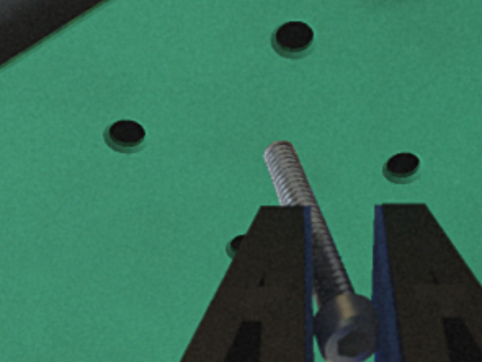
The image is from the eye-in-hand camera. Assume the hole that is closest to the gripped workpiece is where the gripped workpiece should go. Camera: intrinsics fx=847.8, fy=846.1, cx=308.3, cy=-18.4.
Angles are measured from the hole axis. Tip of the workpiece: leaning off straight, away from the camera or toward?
Away
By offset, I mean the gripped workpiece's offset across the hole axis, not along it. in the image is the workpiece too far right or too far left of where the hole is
too far left
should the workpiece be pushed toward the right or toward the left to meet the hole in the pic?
toward the right
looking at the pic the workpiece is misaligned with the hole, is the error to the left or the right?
to the left
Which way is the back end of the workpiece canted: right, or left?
It's canted right.
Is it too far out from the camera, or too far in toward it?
Too far out from the camera, 2.1 mm.
